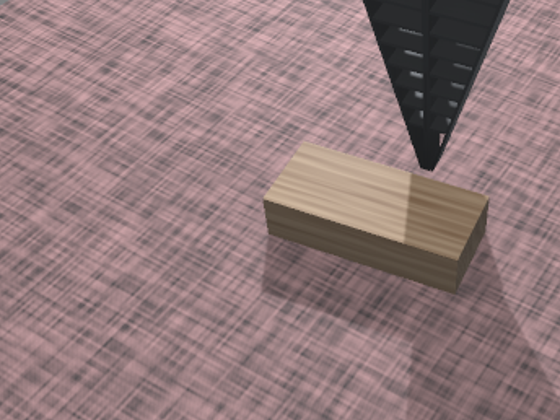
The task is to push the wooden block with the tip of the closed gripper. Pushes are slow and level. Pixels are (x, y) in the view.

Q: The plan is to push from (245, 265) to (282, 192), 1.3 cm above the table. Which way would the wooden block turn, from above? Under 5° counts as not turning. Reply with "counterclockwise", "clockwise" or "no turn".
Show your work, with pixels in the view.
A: In the view, it goes mostly up.
The center of mass is at (377, 215).
The push's line passes left of the center of mass.
Pushing up, left of the center of mass, turns it clockwise.
Answer: clockwise
